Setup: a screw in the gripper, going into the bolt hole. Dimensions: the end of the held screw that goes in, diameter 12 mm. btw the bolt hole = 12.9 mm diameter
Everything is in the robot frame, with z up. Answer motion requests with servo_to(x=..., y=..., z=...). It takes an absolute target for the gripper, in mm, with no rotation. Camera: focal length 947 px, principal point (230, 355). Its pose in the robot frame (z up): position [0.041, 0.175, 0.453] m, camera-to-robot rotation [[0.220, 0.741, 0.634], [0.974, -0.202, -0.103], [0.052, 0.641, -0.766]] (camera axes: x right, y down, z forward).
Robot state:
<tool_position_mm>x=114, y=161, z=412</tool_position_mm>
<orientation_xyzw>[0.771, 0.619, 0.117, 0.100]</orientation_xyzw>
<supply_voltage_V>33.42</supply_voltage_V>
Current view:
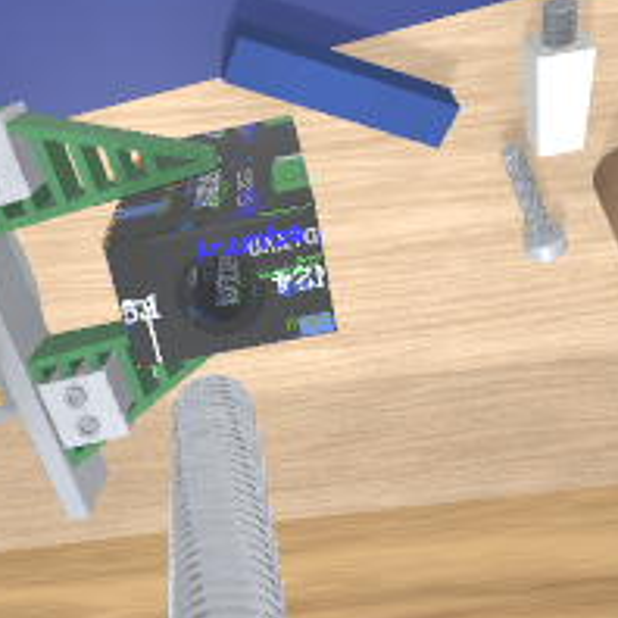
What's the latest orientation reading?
[0.771, 0.619, 0.117, 0.100]
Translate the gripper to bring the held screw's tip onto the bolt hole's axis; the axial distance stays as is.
servo_to(x=113, y=161, z=412)
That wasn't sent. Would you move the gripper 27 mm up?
servo_to(x=114, y=161, z=439)
